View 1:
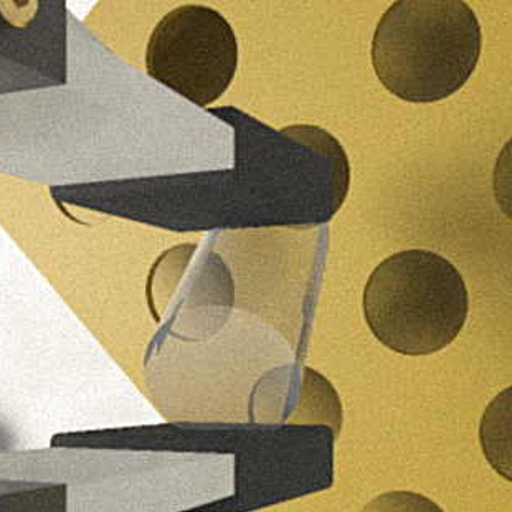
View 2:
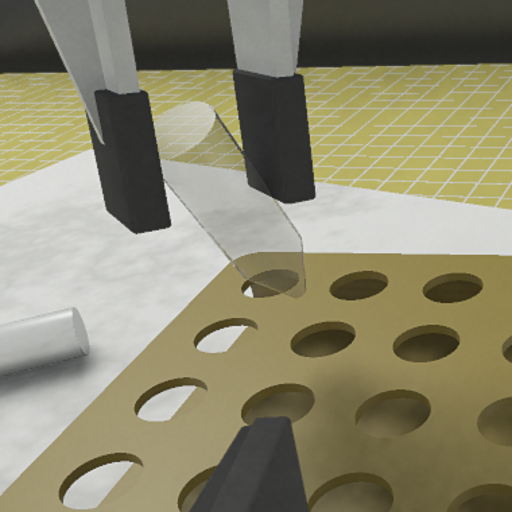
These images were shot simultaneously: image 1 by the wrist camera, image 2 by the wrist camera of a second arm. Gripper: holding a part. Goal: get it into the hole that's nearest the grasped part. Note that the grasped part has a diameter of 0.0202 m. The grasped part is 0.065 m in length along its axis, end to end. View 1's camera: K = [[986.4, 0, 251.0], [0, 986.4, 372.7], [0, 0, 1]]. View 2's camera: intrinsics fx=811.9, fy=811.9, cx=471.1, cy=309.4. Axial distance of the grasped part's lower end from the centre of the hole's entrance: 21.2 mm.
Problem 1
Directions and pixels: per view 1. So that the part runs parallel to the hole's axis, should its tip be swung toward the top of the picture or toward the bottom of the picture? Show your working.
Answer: Tip at (282, 200)
50 mm back along its center line: (239, 323)
If it were straight, that would be at (161, 192)
The difference has a component of 122.5 px toward the bottom of the picture
At about 7.29 px/mm, that's 122.5 / 7.29 = 16.8 mm
Its rear end leans asin(16.8 / 50) = 20° that way, so its tip points toward the top of the picture
Final answer: Down

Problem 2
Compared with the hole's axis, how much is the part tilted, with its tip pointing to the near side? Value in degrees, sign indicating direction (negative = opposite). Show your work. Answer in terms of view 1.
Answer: Tip at (282, 200)
50 mm back along its center line: (239, 323)
If it were straight, that would be at (161, 192)
The difference has a component of 77.9 px to the near side
At about 6.68 px/mm, that's 77.9 / 6.68 = 11.7 mm
Its rear end leans asin(11.7 / 50) = 14° that way, so its tip points to the far side
Final answer: -14

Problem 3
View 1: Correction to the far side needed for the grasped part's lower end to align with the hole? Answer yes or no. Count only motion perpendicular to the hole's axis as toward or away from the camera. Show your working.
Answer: View 1: tip at (282, 200), hole at (300, 177)
View 2: tip at (298, 291), hole at (323, 338)
Let g be the gap along the axis, d the offset away from view 1's camera, and s the offset downward in view 1
s ≈ 4.8 mm
In view 1 it looks 2.5 mm out along the axis: 0.32 g + 0.95 d - 0.04 s = 2.5
In view 2 it looks 15.5 mm out along the axis: 0.86 g + 0.51 d - 0.1 s = 15.5
Solving: g = 21.1 mm, d = -4.3 mm
Final answer: Yes

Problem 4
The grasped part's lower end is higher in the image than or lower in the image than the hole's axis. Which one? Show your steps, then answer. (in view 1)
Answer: Tip at (282, 200), hole at (300, 177)
Gap along the axis ≈ 21.2 mm
Pushed straight in, it lands at (316, 203)
Its miss has a component of 24.1 px toward the bottom of the picture
Scale that way ≈ 5.02 px/mm
Offset = 24.1 / 5.02 = 4.8 mm
Final answer: Lower

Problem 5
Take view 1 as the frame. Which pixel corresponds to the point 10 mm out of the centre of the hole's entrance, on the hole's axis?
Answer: (283, 174)

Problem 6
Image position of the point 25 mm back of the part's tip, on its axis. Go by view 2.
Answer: (258, 237)

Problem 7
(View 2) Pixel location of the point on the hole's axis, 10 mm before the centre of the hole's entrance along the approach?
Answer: (316, 312)

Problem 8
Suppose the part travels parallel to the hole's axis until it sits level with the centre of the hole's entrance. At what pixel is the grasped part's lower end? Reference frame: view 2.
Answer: (312, 349)
